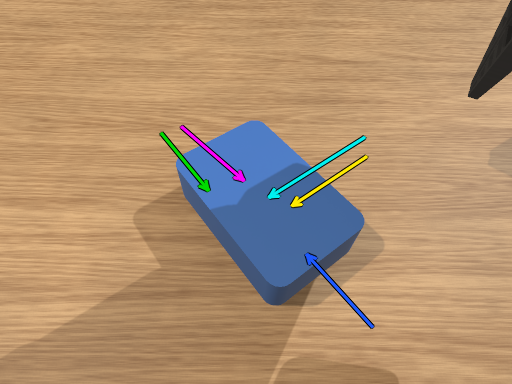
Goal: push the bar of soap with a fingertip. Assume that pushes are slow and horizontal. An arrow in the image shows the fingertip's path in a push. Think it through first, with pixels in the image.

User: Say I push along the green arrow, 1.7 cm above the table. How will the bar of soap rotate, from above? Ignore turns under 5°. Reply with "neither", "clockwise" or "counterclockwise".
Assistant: Center of mass: (264, 203)
Path: (161, 133) to (208, 189)
Looking along the push, its line passes 2.1 cm right of the center of mass.
Pushing on the right turns it counterclockwise.
Answer: counterclockwise
